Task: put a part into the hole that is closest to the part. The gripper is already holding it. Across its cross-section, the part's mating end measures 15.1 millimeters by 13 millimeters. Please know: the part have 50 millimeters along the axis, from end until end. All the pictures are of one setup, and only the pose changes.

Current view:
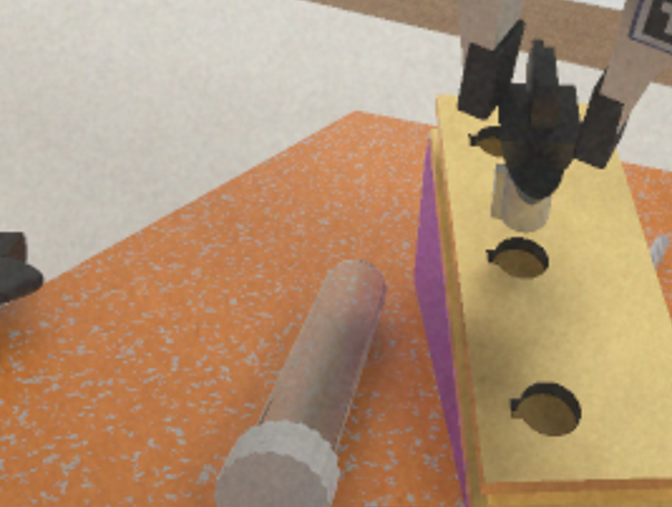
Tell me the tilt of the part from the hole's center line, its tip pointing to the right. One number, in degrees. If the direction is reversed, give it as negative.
4.6
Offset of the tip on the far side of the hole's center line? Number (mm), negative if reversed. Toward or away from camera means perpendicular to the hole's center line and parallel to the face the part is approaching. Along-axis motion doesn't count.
3.8
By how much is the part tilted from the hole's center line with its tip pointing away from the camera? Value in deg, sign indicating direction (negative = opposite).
5.0
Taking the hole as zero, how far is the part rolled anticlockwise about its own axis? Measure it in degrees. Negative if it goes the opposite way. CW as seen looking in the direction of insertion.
-4.3

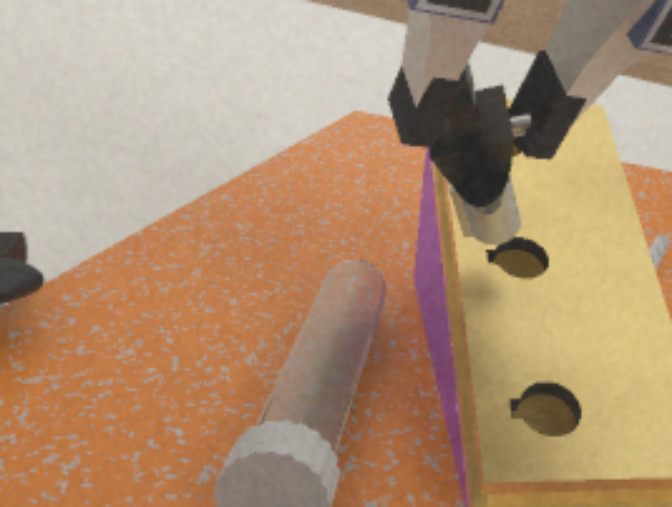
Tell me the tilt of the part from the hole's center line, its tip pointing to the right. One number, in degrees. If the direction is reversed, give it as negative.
19.8
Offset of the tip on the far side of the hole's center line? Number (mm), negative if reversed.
-3.6
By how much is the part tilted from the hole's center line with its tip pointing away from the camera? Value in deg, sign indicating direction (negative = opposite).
5.8
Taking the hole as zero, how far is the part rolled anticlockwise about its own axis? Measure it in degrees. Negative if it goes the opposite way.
-0.5

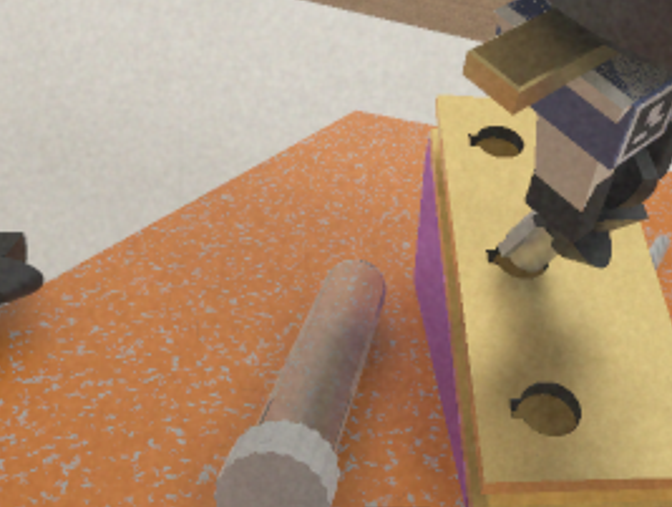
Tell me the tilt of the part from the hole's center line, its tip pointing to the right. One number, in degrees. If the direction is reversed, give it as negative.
-22.1
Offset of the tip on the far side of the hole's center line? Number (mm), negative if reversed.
-0.5
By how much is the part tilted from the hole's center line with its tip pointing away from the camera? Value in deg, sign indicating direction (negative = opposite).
7.0
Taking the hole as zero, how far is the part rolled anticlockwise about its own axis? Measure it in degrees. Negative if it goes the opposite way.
17.7
